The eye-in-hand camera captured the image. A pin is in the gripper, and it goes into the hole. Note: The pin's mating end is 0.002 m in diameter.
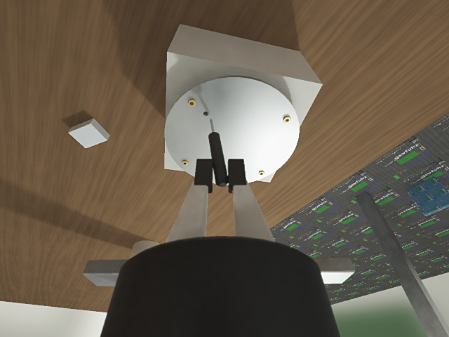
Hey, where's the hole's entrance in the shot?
(205,113)

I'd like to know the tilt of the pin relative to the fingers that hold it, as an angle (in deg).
9

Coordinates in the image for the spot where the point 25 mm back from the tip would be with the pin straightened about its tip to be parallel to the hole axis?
(209,139)

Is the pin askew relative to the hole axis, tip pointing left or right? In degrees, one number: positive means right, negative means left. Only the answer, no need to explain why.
-8

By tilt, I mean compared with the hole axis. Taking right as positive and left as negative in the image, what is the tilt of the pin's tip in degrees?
-8°

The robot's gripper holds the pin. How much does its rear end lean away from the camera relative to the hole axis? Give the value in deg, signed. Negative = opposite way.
+4

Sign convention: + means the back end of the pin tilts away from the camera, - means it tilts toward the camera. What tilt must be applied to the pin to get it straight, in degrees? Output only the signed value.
-4

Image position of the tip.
(210,117)

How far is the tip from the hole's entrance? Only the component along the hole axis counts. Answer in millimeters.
1.5 mm

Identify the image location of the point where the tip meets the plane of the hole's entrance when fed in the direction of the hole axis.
(210,116)

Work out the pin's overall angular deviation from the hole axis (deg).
9
